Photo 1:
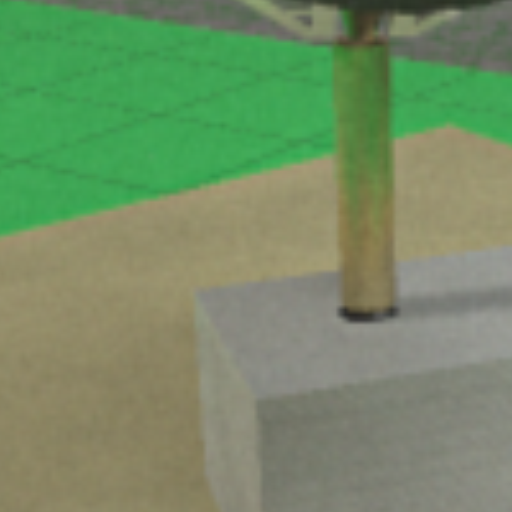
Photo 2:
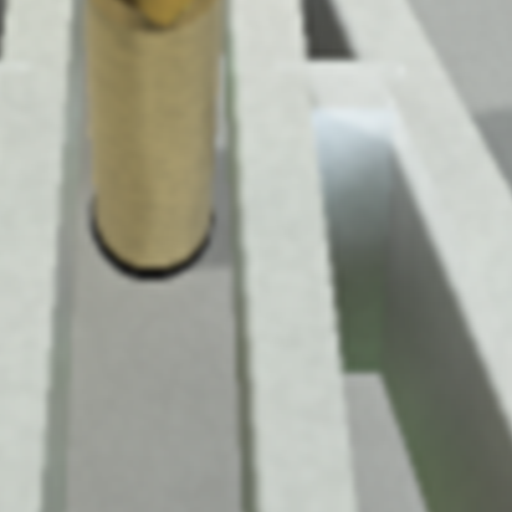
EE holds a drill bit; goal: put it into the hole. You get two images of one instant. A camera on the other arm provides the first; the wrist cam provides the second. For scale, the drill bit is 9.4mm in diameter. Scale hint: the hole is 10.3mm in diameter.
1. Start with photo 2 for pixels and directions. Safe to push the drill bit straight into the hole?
Yes. It's lined up and straight, so slide it straight in.
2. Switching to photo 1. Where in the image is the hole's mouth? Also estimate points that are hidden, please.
[368, 311]
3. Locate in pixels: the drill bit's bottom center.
[368, 305]
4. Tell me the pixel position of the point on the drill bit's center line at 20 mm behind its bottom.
[365, 193]
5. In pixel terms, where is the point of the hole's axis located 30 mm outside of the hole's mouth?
[363, 142]
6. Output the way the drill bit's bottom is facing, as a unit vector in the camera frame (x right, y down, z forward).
[0.00, 0.94, 0.33]
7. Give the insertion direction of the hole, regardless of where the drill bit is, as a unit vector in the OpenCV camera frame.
[0.00, 0.94, 0.33]
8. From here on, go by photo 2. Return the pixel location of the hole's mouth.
[151, 216]
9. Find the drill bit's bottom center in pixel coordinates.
[153, 210]
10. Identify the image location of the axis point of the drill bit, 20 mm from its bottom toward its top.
[153, 115]
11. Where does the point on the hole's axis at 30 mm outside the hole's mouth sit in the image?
[151, 69]
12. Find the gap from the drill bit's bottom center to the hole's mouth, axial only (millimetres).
1.1
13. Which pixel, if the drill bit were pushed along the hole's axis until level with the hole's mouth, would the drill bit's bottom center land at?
[153, 215]
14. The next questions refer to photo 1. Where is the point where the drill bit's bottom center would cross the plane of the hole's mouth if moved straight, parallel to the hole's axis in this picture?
[369, 311]
